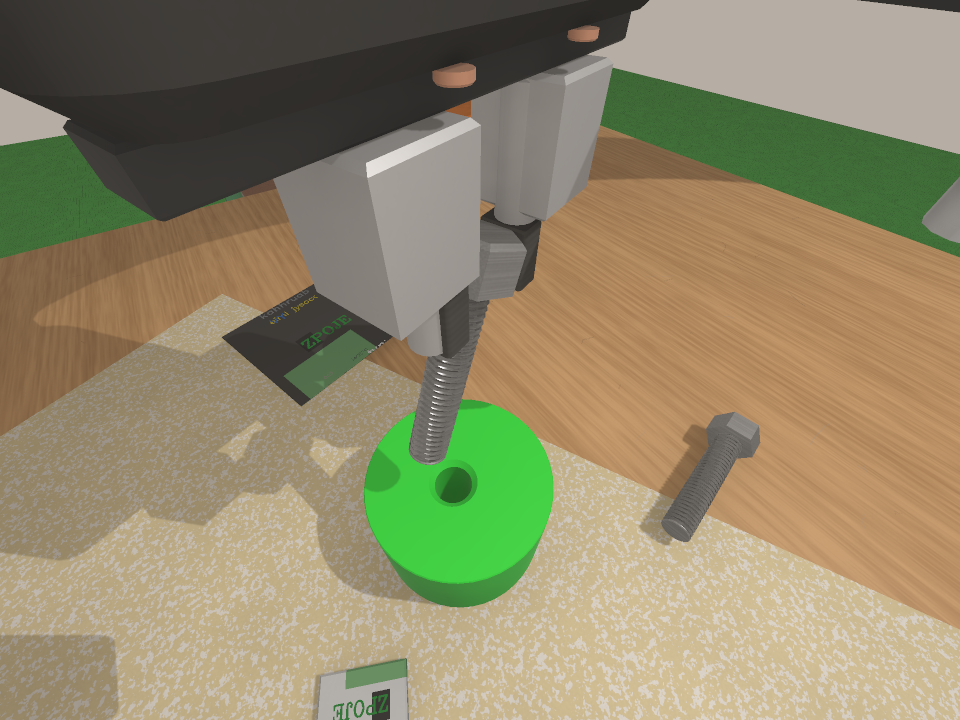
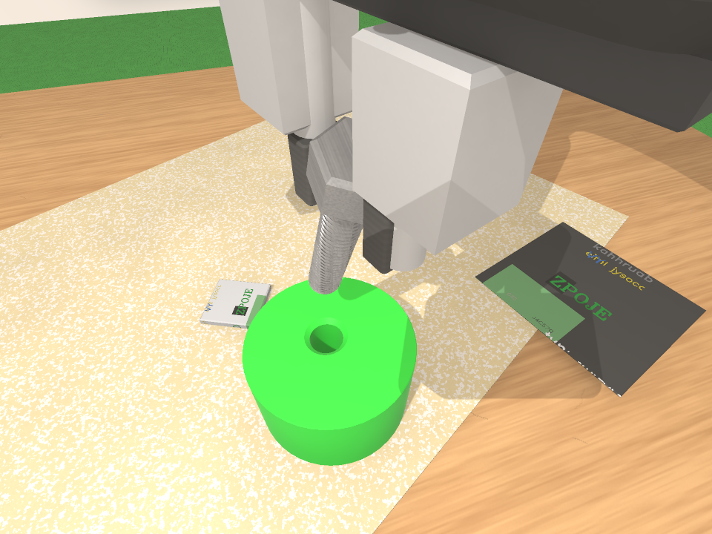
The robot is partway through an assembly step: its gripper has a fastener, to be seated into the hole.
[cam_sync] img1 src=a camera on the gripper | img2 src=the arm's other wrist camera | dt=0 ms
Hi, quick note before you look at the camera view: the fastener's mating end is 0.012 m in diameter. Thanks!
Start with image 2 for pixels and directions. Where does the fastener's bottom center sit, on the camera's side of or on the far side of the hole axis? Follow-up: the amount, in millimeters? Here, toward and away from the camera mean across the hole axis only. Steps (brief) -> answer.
Image 2: bottom at (324,279), hole at (326,335)
Image 1: bottom at (427,450), hole at (453,482)
Let g be the gap along the axis, d the offset away from image 2's camera, and s the offset to the right in image 2
s ≈ 1.4 mm
In image 2 it looks 19.8 mm out along the axis: 0.54 g + 0.84 d - 0.01 s = 19.8
In image 1 it looks -6.9 mm across the axis (right is positive): -0.96 d - 0.28 s = -6.9
Solving: g = 26.1 mm, d = 6.8 mm
Final answer: far side, 6.8 mm
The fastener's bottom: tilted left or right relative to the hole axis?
left
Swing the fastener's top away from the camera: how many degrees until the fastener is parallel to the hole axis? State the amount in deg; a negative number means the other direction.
19
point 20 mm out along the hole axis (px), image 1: (450,455)
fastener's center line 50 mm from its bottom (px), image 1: (462,306)
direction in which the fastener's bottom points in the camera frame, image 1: [-0.23, 0.83, 0.51]
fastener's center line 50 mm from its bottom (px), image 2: (347,202)
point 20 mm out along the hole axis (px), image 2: (323,305)
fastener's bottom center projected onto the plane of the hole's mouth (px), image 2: (328,321)
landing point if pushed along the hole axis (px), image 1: (434,486)
